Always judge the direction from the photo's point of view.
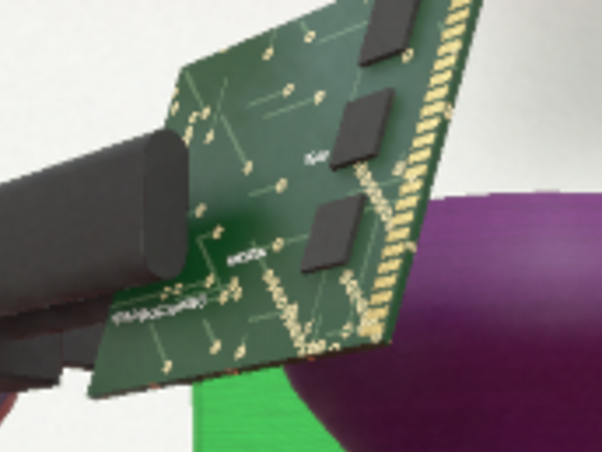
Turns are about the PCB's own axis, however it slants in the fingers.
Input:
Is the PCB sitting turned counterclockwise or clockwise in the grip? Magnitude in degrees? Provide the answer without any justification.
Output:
18° clockwise
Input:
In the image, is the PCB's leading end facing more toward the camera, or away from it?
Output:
toward
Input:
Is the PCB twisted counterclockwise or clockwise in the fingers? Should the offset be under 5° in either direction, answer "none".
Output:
clockwise
